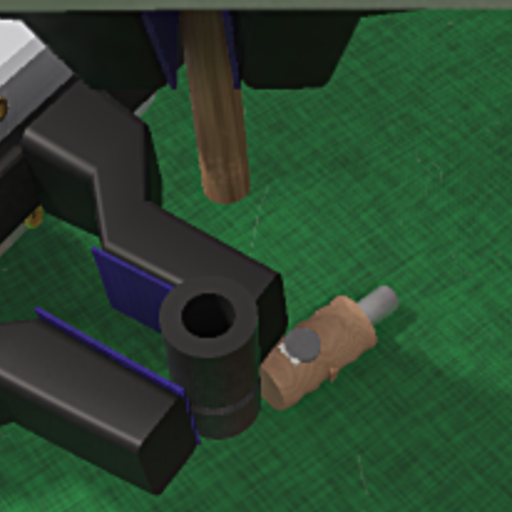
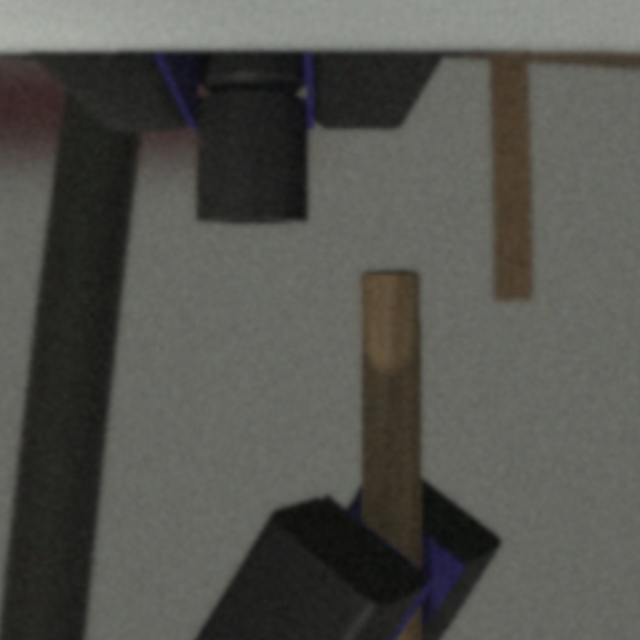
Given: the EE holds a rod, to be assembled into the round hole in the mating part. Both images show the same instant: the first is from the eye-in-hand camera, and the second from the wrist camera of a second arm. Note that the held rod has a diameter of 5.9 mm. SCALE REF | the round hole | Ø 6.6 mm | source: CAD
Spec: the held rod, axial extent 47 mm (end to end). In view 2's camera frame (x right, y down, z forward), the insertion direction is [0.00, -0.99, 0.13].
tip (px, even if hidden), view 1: (227, 188)
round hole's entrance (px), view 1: (208, 315)
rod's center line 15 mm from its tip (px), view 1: (216, 102)
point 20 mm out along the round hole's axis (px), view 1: (197, 212)
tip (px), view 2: (390, 271)
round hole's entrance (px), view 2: (252, 221)
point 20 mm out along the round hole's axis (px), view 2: (251, 409)
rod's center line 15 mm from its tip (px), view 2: (391, 422)
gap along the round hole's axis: 5.4 mm
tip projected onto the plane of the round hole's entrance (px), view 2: (390, 217)
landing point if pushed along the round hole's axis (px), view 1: (229, 214)
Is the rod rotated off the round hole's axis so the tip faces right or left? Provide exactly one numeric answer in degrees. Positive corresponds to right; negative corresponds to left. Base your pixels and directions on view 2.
0
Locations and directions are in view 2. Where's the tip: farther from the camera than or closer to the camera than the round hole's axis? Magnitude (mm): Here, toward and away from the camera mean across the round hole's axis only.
6.8 mm closer
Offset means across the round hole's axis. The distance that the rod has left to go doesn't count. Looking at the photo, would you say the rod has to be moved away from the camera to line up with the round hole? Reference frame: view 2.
Yes
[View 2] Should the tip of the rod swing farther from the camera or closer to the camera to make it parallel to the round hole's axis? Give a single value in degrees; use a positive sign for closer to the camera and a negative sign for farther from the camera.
3
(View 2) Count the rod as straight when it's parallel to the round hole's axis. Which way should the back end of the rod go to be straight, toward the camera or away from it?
Away from the camera, by 3°.
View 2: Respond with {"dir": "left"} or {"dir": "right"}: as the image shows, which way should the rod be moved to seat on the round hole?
{"dir": "left"}
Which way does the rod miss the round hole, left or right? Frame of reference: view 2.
right
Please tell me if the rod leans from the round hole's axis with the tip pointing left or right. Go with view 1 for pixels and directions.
right
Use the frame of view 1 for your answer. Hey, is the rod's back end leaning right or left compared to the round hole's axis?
left
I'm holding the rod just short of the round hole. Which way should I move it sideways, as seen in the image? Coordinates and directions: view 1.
Left.
